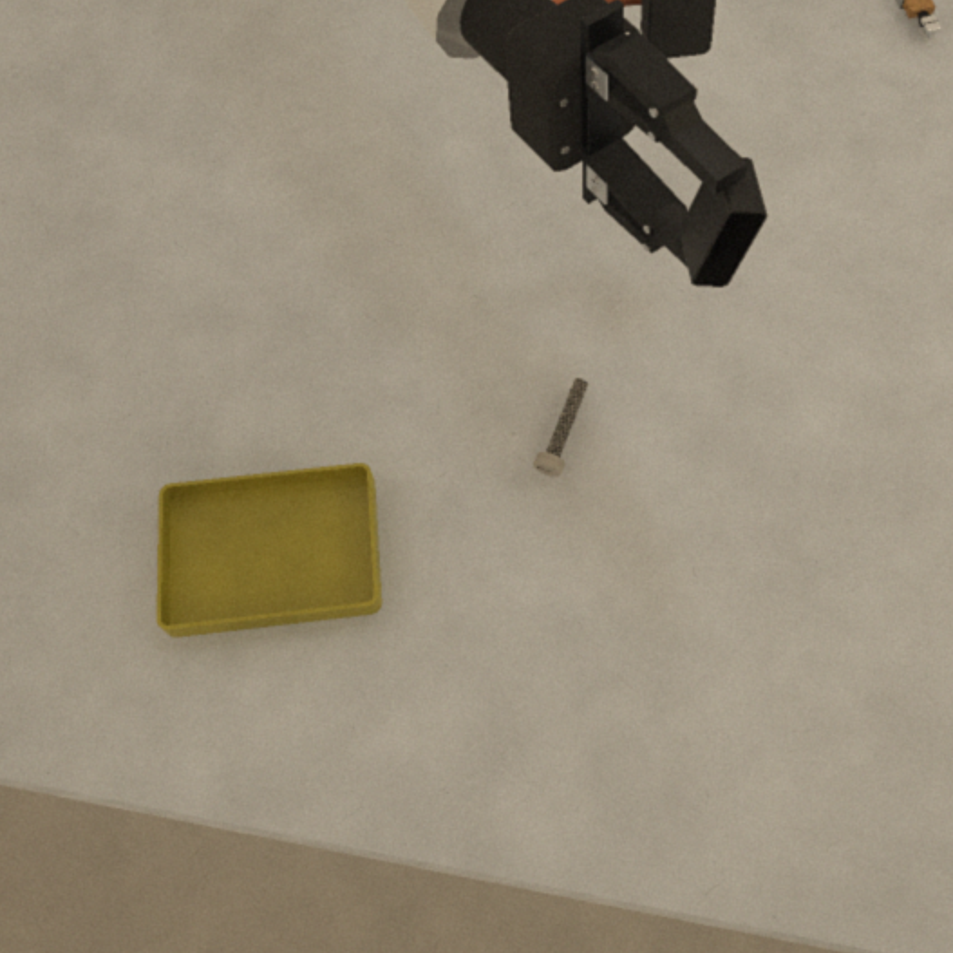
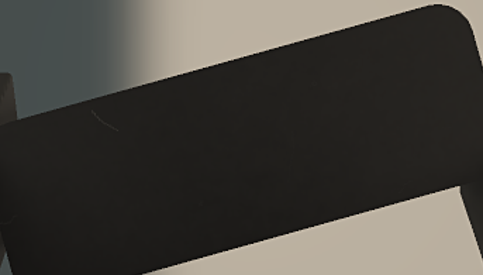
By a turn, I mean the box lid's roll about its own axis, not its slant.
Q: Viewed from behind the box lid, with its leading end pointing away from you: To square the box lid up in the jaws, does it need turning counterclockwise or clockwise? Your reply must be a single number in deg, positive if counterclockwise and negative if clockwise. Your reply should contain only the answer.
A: -16
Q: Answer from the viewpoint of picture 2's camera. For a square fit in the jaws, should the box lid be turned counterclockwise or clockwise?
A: clockwise
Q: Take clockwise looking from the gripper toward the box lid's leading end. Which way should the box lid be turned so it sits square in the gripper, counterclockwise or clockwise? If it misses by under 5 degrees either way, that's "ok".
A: clockwise
